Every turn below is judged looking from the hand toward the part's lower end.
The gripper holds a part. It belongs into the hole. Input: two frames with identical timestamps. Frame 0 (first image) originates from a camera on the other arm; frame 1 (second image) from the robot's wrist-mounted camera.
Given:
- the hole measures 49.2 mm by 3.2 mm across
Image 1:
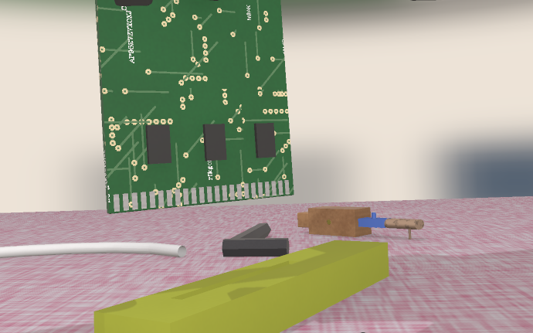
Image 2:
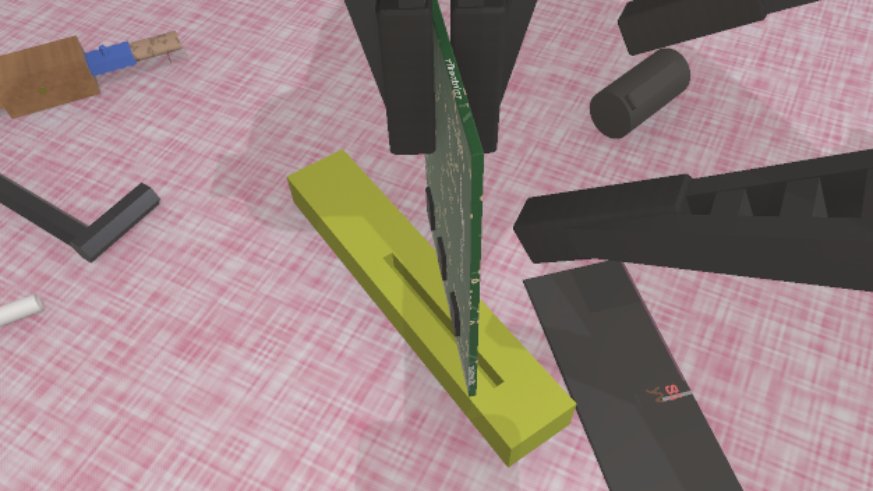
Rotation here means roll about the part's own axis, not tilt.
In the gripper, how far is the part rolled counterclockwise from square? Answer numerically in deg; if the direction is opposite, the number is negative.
10.0
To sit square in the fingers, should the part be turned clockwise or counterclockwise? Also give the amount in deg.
10.0° clockwise
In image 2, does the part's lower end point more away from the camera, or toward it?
Away
